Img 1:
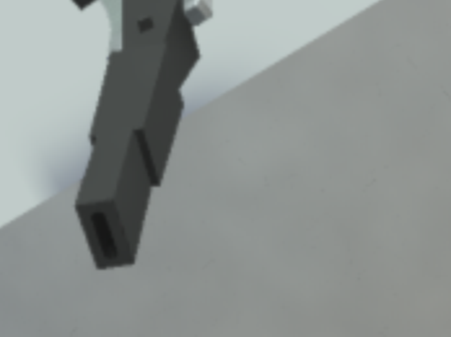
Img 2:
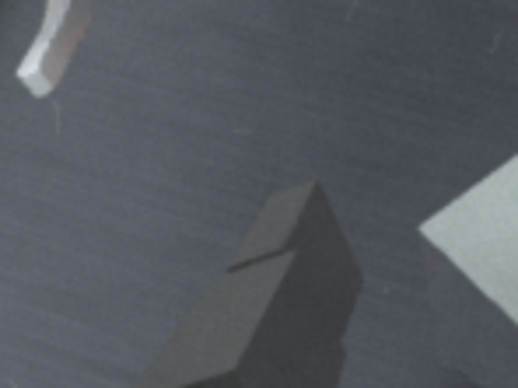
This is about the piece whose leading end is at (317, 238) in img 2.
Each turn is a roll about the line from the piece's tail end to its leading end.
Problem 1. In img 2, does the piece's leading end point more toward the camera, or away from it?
Away

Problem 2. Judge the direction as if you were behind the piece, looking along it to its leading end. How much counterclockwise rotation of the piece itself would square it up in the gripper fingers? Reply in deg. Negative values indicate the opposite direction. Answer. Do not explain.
-23

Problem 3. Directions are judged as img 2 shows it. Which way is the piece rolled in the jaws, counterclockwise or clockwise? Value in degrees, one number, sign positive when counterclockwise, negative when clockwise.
23

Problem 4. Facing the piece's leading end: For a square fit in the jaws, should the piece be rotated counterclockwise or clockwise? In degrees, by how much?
Counterclockwise, 23 degrees
